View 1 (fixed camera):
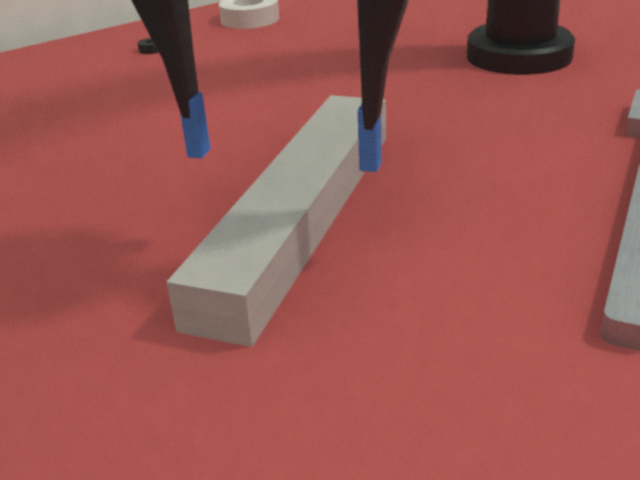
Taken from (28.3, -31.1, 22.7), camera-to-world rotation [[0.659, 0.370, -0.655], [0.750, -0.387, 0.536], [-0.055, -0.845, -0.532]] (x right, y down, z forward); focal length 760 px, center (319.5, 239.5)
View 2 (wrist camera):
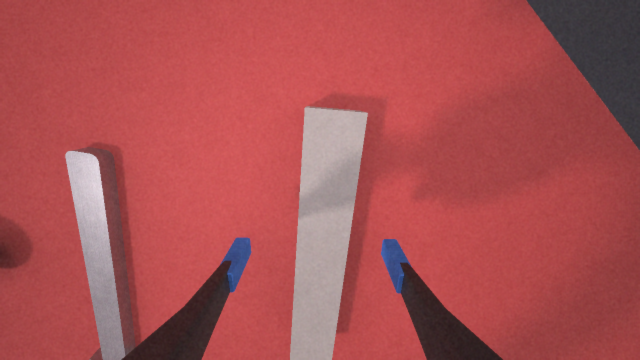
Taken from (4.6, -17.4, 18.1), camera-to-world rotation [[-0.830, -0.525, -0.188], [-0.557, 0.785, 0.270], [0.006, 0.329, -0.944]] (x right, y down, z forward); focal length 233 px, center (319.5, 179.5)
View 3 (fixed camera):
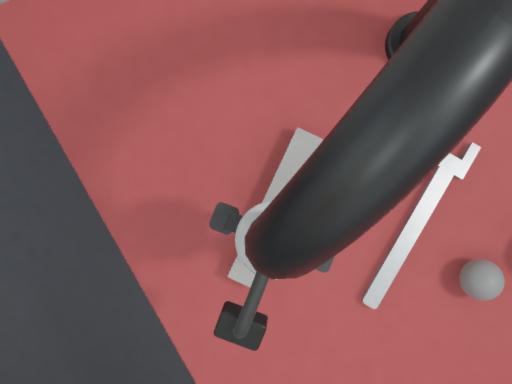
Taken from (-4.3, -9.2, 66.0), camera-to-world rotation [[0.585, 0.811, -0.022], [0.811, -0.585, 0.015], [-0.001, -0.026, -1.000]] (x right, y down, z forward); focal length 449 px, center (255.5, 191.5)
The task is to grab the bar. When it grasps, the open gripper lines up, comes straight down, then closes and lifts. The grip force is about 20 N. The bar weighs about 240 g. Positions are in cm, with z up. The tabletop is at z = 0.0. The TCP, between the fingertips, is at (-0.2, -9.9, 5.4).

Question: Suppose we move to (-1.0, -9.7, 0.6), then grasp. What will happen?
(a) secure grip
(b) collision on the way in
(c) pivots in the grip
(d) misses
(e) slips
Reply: a
